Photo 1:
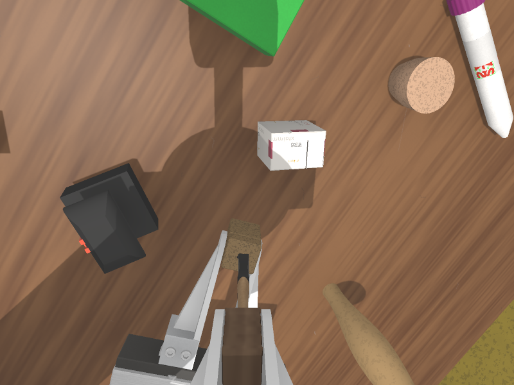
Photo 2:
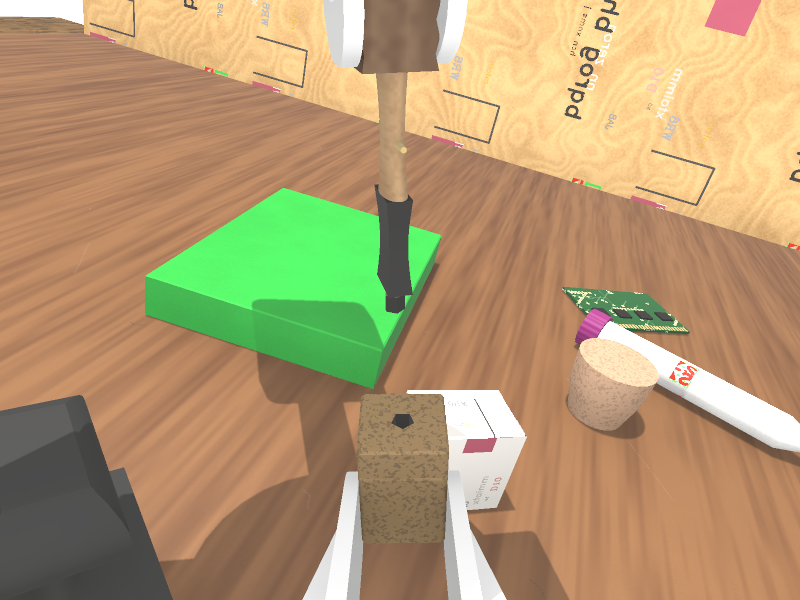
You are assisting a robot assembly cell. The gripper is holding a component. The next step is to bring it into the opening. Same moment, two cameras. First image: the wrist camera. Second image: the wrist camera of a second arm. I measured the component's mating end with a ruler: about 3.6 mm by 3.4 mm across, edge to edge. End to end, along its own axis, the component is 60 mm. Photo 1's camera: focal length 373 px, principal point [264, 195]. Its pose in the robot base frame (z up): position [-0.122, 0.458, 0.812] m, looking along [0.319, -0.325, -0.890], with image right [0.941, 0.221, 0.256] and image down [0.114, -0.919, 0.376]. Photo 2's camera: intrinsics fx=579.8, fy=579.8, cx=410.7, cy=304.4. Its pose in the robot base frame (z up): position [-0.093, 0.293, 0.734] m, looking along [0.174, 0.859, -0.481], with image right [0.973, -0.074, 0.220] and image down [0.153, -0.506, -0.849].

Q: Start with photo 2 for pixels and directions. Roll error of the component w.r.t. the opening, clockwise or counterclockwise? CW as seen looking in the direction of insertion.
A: counterclockwise

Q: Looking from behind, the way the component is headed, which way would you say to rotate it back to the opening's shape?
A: Clockwise.

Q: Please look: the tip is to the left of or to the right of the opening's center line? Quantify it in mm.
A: 1.2 mm left

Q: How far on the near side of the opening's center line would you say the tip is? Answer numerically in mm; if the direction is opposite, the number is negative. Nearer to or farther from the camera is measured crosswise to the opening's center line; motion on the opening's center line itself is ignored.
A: -9.8

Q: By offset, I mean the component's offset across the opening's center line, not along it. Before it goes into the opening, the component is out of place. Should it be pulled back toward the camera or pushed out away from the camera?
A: Pulled back
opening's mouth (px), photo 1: [241, 257]
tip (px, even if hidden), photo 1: [243, 257]
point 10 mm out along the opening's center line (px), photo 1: [241, 268]
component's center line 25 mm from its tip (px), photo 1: [243, 293]
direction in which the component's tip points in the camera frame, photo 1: [-0.04, -0.34, 0.94]
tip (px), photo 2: [394, 308]
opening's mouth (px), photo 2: [402, 420]
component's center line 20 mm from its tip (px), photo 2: [393, 203]
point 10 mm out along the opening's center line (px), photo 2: [402, 376]
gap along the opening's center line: 17.8 mm
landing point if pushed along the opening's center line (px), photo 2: [395, 386]
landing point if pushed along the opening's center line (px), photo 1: [244, 238]
